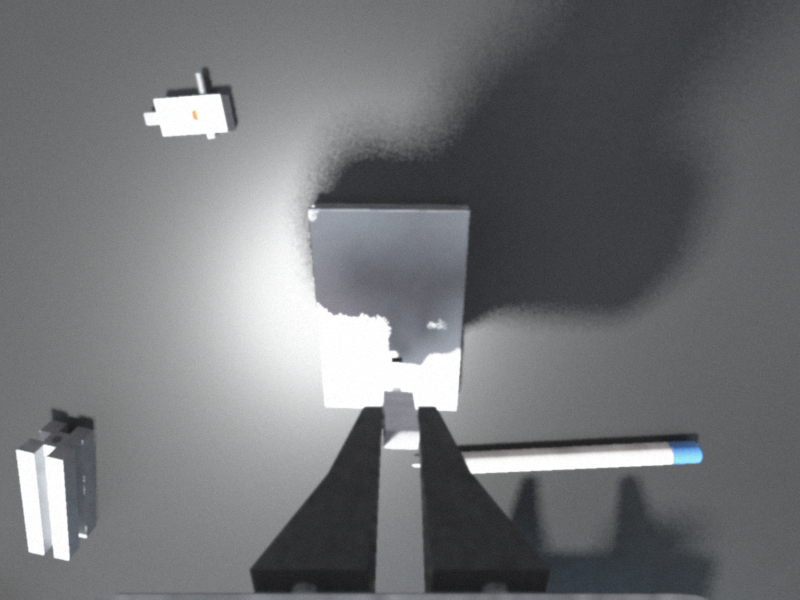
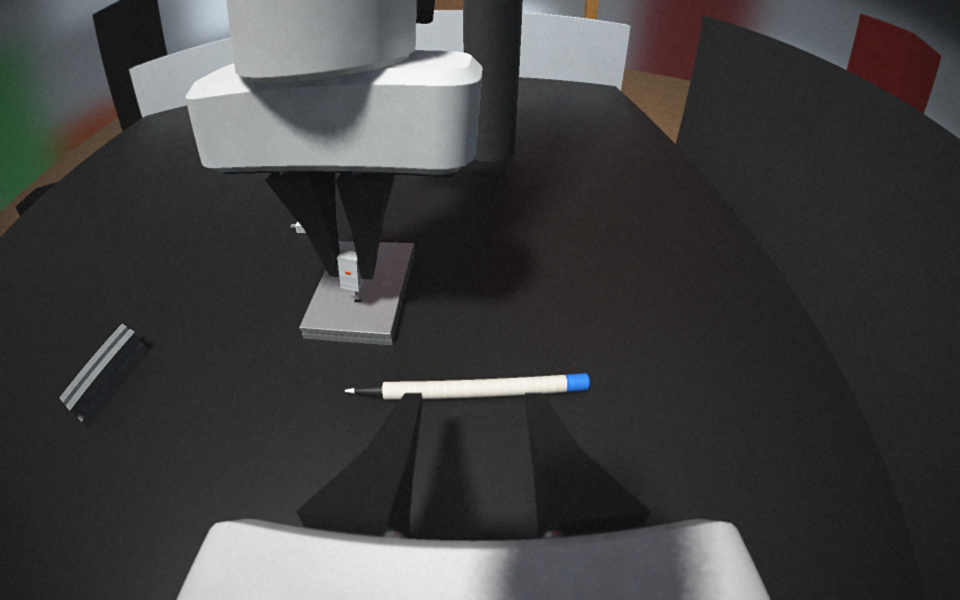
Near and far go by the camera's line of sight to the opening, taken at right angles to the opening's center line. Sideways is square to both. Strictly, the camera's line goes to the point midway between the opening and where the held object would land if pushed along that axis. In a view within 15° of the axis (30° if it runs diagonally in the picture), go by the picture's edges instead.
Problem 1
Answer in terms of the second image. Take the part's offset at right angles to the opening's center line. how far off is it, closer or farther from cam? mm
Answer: closer, 6 mm

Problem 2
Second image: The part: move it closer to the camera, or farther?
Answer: Farther

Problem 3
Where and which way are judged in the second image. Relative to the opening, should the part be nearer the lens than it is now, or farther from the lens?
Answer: Farther

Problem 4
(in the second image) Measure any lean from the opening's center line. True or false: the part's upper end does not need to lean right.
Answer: true

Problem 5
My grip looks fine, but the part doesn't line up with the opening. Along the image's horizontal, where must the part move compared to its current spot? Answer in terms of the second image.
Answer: To the right of it.
